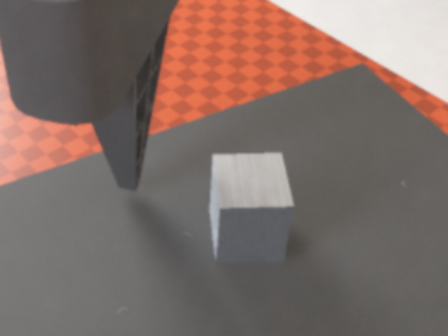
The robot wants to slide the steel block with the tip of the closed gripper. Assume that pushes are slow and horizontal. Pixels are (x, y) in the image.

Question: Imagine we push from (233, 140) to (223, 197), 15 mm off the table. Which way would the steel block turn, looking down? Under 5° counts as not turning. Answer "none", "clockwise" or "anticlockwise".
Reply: anticlockwise

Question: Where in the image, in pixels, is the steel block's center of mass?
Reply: (248, 208)

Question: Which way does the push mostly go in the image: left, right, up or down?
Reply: down
